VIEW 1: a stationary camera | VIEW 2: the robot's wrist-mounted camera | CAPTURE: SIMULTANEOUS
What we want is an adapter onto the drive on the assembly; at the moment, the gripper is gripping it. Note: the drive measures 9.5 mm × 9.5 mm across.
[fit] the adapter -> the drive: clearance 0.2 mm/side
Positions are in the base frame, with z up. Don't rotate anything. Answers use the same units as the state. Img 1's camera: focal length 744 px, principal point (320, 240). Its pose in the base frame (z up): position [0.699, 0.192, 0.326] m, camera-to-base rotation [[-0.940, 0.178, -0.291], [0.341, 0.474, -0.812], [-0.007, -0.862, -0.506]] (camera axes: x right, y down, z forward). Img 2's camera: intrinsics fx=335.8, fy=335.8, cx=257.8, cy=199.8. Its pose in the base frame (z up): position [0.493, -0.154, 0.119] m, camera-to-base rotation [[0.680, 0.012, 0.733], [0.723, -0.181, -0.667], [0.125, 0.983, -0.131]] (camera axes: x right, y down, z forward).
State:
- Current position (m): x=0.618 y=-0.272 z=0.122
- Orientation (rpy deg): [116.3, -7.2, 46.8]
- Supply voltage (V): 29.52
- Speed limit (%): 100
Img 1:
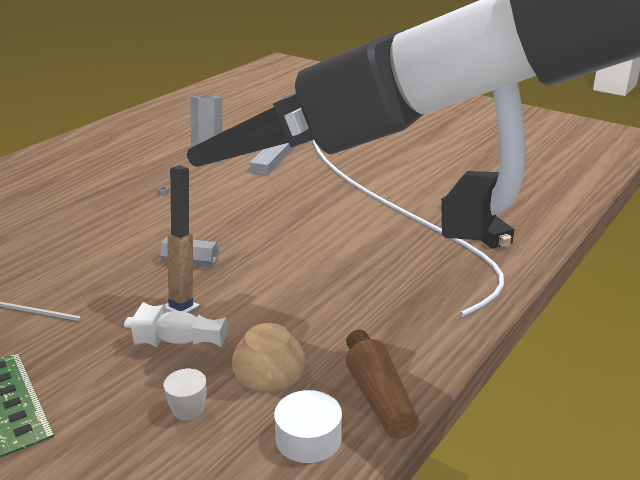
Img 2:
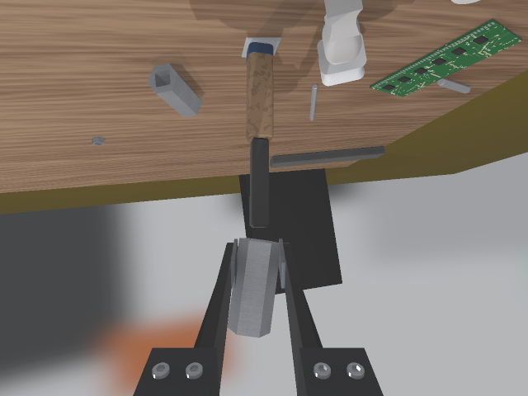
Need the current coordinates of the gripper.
x=0.618 y=-0.272 z=0.122
